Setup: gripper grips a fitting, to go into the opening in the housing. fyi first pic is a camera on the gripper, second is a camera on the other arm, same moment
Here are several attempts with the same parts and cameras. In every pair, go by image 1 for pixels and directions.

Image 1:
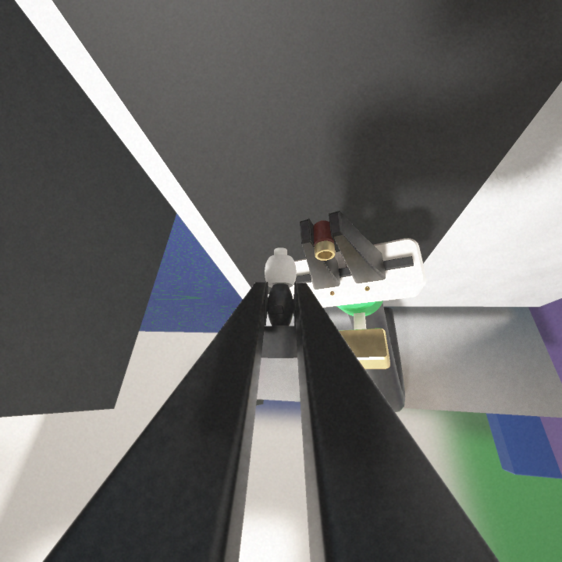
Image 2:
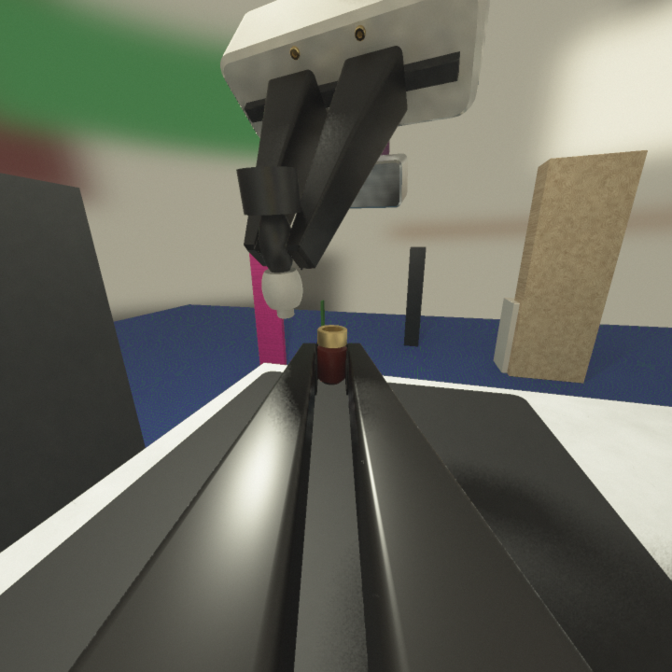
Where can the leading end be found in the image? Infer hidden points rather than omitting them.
(280, 250)

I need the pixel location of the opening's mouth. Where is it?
(325, 255)

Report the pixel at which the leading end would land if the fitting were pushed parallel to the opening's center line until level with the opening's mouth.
(280, 248)

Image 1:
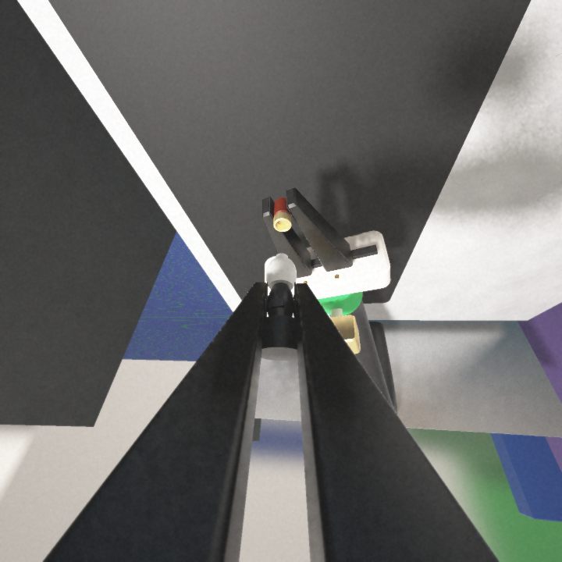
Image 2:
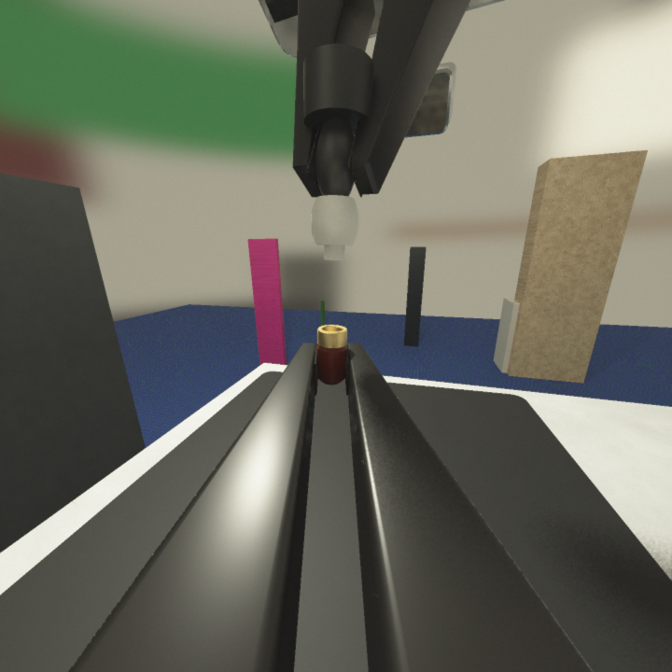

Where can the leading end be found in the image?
(281, 257)

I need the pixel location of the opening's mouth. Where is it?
(282, 225)

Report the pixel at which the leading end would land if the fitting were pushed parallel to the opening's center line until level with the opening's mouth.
(282, 225)

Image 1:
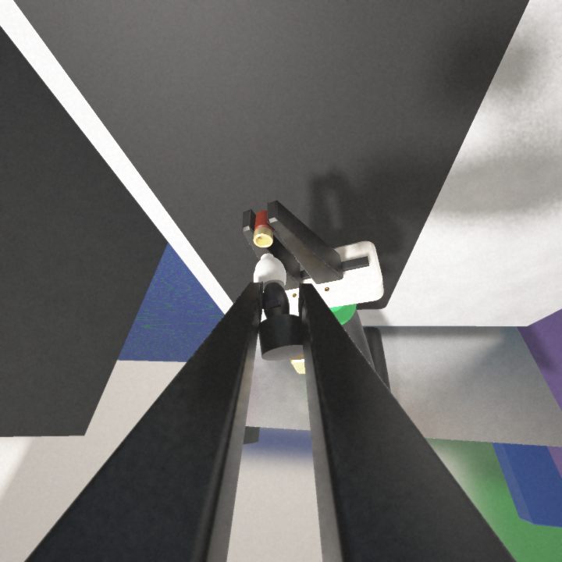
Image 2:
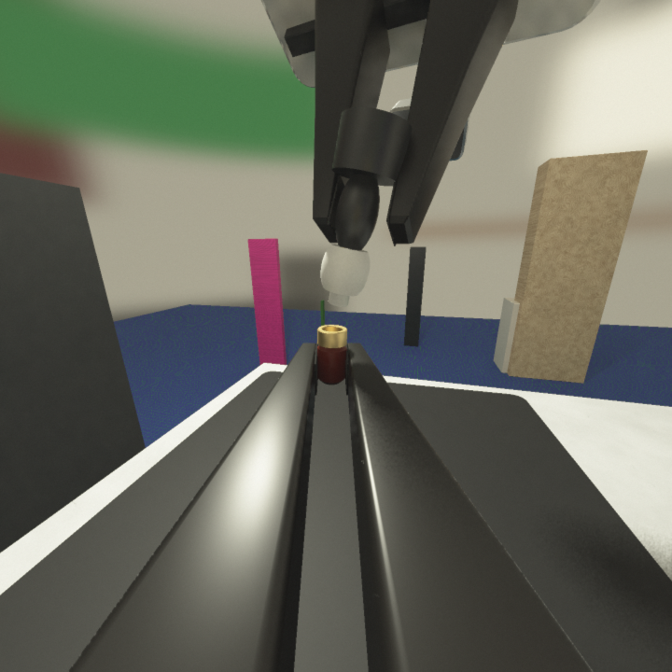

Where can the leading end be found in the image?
(267, 257)

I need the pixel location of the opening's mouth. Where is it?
(263, 241)

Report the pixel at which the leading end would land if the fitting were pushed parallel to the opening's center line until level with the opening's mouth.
(268, 243)

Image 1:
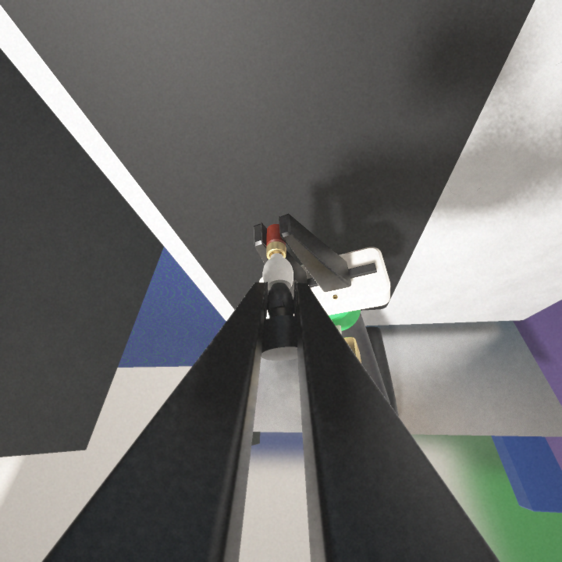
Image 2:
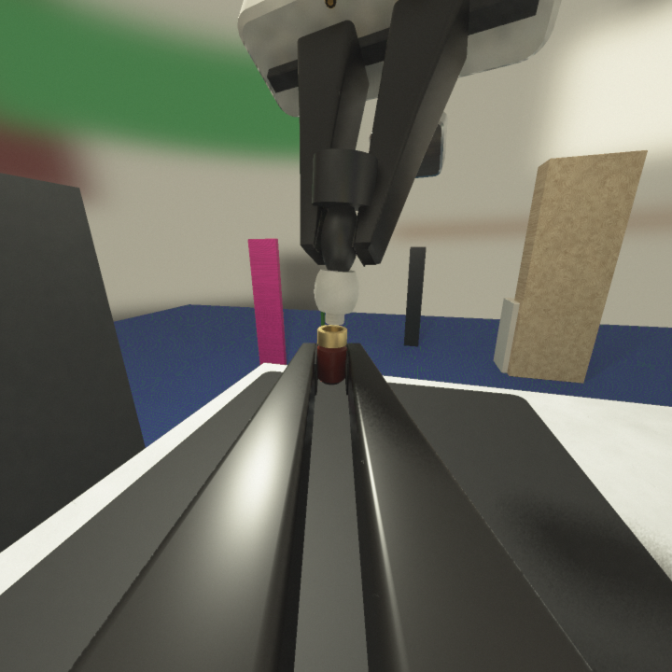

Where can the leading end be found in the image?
(276, 257)

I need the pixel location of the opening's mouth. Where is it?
(276, 255)

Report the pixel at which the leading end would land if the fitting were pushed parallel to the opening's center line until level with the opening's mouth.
(276, 254)
